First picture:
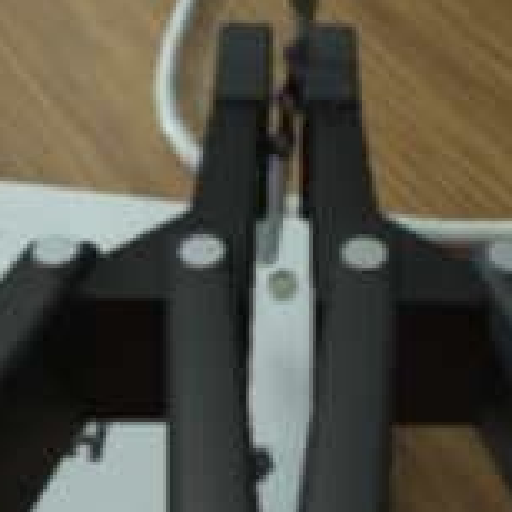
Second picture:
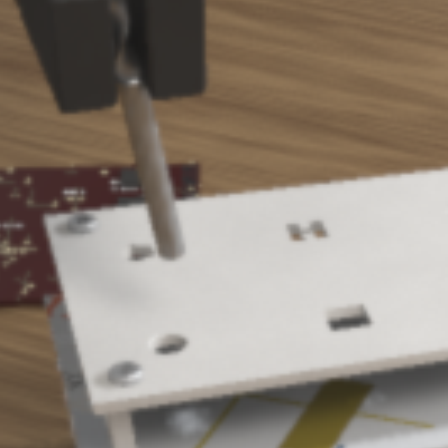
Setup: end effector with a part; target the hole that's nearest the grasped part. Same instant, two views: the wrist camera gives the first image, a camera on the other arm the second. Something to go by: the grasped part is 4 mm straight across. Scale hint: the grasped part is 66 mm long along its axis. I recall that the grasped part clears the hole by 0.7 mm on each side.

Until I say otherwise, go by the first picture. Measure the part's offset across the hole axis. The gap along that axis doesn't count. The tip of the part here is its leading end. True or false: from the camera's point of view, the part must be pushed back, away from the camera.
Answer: True
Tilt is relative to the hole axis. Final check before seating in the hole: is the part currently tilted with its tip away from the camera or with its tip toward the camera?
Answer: It is tilted with its tip 4° toward the camera.
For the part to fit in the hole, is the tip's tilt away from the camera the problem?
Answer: No
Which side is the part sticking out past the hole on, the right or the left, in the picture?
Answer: left
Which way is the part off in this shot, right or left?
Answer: It's off to the left.
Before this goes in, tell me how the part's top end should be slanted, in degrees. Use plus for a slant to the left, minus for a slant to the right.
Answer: +5°
